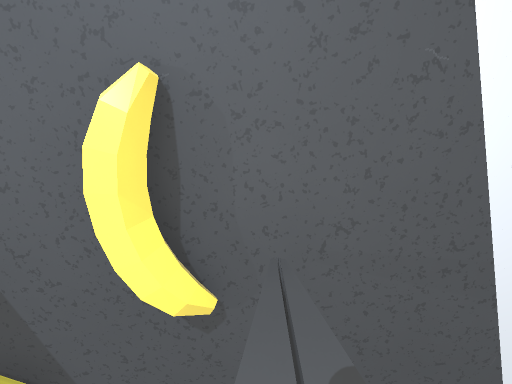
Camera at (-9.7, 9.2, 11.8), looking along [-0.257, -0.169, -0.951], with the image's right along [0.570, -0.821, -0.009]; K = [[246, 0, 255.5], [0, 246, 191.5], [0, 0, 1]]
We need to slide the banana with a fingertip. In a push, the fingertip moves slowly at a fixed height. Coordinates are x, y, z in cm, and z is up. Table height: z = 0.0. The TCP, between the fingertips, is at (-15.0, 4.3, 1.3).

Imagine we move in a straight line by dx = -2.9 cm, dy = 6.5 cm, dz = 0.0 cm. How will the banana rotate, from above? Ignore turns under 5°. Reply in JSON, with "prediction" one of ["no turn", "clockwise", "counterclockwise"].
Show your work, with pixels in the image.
The push goes from (277, 263) to (133, 239).
In the image, it goes mostly left.
The center of mass is at (139, 217).
The push's line passes below the center of mass.
Pushing left, below the center of mass, turns it clockwise.
Answer: {"prediction": "clockwise"}

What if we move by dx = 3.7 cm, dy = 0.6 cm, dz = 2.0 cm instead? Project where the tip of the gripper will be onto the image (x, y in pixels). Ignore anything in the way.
(327, 218)

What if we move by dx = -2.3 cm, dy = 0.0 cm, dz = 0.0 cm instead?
(251, 295)
